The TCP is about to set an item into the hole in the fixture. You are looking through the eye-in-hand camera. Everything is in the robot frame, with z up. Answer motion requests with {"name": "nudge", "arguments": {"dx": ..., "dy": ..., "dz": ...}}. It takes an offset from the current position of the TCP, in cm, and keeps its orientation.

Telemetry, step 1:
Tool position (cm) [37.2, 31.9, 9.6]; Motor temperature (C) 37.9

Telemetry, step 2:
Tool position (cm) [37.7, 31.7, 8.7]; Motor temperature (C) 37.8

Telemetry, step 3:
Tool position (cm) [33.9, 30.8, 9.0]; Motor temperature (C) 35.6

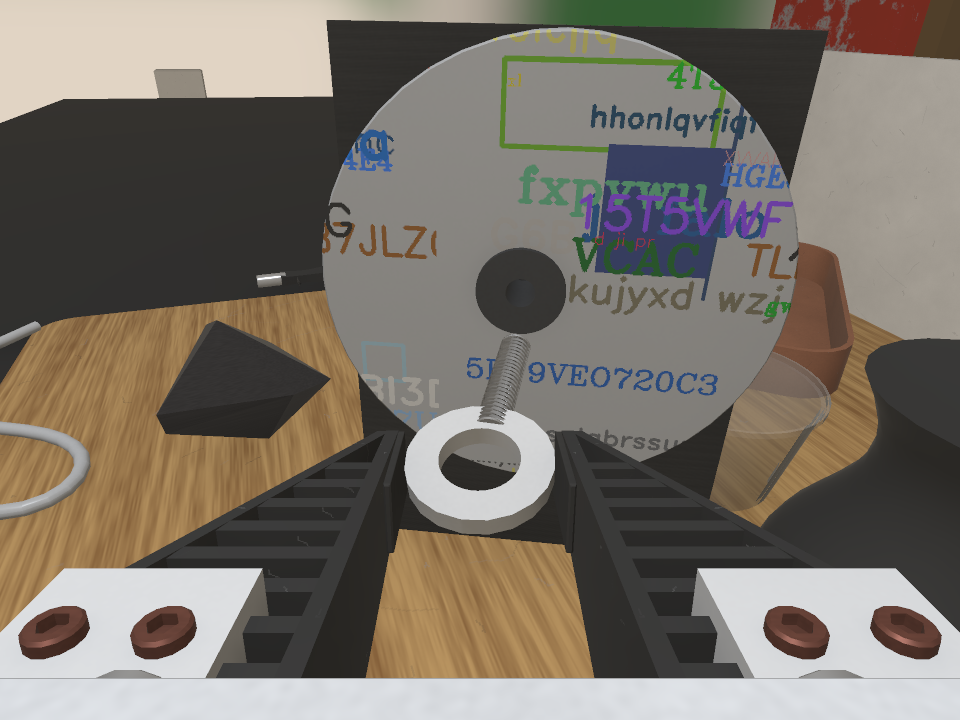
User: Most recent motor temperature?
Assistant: 35.6 C
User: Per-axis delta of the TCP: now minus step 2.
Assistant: [-3.8, -0.9, 0.3]
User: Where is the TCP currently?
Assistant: [33.9, 30.8, 9.0]
